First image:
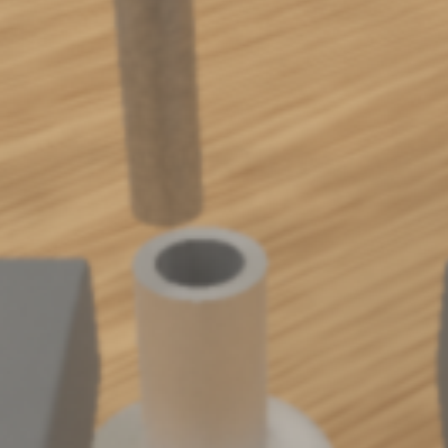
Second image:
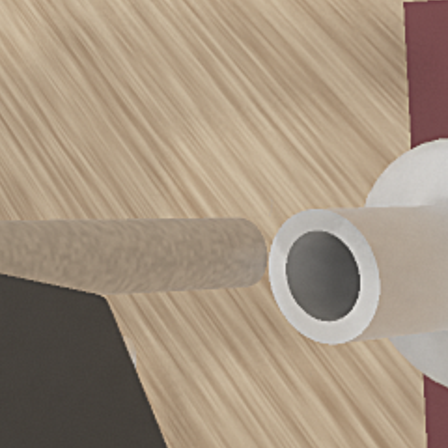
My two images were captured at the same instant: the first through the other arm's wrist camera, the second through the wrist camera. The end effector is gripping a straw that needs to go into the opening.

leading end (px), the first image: [167, 207]
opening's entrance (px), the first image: [199, 262]
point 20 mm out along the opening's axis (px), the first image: [195, 127]
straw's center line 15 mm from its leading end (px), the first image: [160, 100]
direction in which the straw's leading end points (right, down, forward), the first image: [0.01, 0.82, 0.57]
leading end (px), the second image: [240, 252]
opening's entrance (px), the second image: [322, 275]
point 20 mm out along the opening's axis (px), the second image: [225, 283]
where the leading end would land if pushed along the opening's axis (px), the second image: [292, 249]
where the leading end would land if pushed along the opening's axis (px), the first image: [171, 281]

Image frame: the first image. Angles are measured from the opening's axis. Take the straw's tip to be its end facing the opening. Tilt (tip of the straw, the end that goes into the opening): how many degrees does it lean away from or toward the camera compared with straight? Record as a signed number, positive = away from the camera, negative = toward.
1.6°

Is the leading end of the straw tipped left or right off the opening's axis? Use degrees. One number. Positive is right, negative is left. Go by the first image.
1.0

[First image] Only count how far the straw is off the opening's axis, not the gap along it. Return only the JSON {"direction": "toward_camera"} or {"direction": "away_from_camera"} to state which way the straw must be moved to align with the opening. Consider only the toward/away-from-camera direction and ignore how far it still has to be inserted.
{"direction": "away_from_camera"}

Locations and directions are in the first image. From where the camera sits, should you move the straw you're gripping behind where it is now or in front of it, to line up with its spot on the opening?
Behind
